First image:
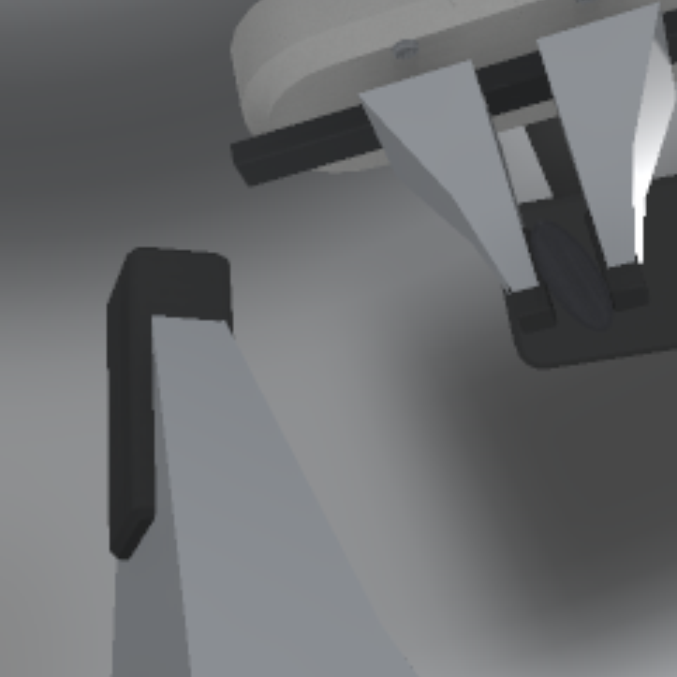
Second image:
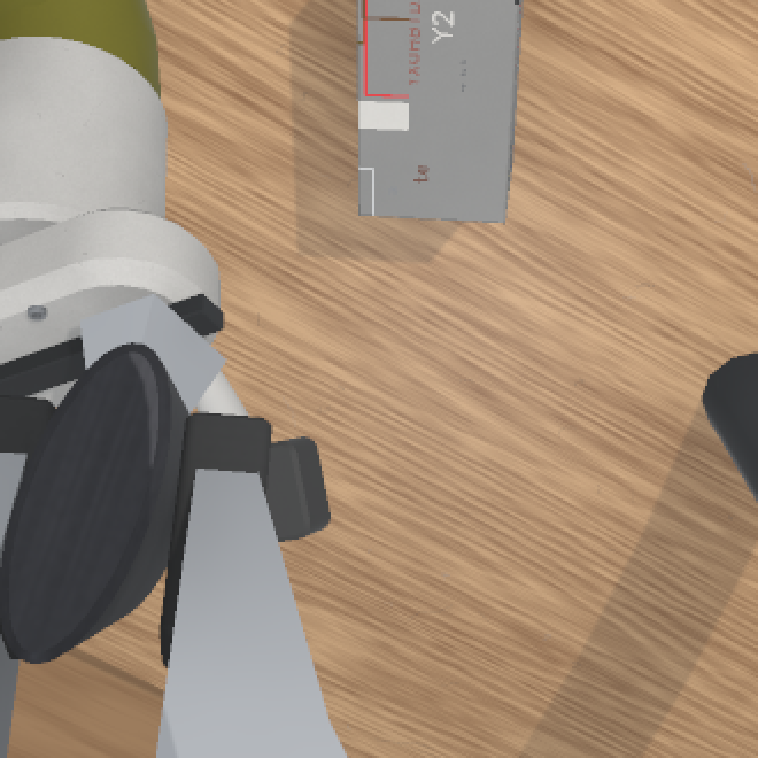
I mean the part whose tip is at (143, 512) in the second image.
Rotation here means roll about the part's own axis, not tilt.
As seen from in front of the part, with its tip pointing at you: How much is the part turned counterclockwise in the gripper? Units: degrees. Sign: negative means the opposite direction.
+14

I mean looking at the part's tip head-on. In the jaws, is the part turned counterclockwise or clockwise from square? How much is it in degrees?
14 degrees counterclockwise

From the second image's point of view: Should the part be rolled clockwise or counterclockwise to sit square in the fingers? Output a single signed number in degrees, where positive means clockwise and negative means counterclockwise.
-14

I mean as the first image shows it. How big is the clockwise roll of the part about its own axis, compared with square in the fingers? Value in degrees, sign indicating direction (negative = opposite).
-14
